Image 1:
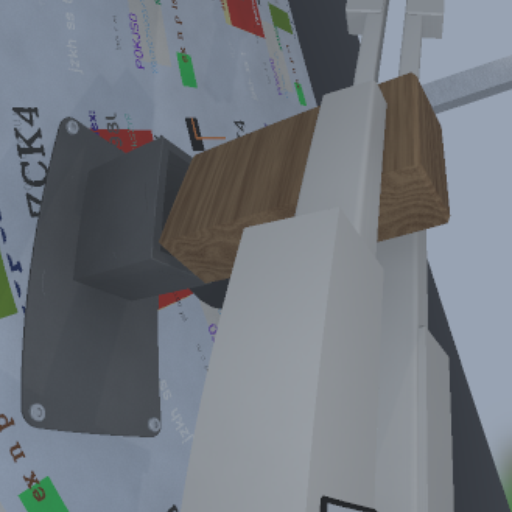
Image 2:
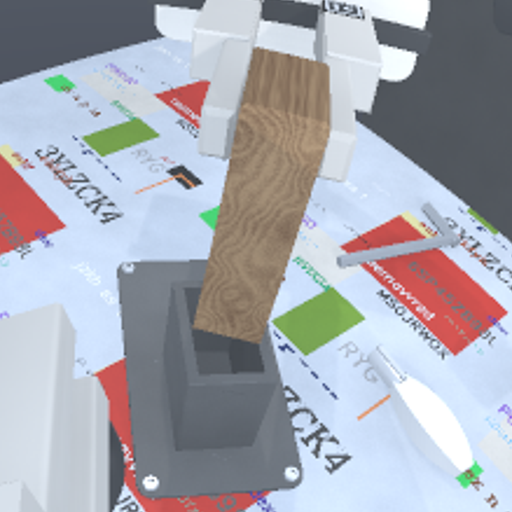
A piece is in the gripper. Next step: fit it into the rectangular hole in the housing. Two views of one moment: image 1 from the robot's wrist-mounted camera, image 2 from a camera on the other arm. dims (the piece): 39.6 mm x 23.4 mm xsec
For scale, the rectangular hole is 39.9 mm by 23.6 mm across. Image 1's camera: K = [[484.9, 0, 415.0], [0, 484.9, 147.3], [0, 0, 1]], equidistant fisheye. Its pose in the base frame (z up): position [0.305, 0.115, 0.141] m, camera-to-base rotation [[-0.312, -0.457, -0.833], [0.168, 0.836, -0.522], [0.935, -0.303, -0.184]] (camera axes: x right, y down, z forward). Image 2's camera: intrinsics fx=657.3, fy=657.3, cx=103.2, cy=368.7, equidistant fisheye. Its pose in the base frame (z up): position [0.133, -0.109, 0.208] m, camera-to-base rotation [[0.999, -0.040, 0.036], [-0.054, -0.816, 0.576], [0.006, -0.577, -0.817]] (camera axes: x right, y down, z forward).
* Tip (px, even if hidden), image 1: [195, 218]
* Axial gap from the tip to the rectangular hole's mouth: 8.7 mm
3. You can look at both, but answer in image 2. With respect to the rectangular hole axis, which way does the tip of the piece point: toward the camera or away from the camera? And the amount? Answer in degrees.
Toward, 2.4 deg
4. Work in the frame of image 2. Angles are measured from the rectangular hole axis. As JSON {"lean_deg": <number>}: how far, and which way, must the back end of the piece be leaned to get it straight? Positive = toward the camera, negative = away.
{"lean_deg": 2.4}
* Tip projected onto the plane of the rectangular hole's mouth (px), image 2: [229, 313]
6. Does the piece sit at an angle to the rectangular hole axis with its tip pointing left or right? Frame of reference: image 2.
Left
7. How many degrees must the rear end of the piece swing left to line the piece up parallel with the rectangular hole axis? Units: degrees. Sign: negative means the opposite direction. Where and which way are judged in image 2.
+1.6
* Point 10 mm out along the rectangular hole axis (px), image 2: [227, 310]
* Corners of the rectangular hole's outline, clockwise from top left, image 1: [169, 149], [207, 176], [205, 270], [160, 250]
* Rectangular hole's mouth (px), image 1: [185, 210]
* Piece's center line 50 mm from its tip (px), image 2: [263, 186]
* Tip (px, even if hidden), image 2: [233, 297]
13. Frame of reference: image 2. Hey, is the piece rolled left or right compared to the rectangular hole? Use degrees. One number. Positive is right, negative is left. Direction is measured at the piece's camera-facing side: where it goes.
-18.4
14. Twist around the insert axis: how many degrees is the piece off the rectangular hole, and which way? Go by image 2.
18.4°, clockwise
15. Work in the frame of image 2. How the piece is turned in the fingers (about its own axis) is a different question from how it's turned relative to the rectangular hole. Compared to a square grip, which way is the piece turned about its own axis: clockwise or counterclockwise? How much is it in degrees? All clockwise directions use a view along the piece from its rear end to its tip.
0.0 deg
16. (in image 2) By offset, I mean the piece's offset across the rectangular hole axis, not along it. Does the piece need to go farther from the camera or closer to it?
Closer to the camera, by 7.8 mm.
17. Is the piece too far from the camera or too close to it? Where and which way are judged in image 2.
Too far from the camera, by 7.8 mm.
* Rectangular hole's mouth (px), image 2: [223, 328]
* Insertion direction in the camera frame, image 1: [-0.94, 0.30, 0.18]
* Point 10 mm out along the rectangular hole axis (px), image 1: [206, 203]
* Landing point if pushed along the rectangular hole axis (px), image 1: [178, 223]
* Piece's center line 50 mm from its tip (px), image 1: [316, 179]
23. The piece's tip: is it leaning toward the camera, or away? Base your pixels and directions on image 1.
away
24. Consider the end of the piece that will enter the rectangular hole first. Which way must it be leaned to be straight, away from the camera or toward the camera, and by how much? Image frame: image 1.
Toward the camera, 2.9°
